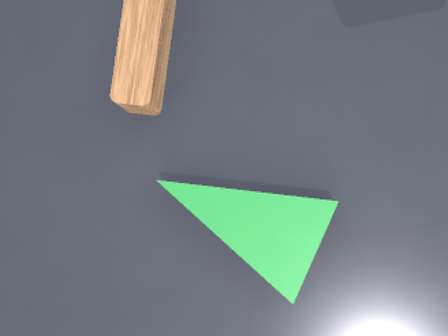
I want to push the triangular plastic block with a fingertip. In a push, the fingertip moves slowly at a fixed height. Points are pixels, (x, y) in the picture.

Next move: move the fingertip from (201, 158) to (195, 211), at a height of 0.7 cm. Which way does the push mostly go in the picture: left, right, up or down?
down

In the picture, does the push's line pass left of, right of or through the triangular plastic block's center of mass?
Left of it

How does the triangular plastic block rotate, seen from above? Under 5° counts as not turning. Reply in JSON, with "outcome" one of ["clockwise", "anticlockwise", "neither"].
{"outcome": "anticlockwise"}
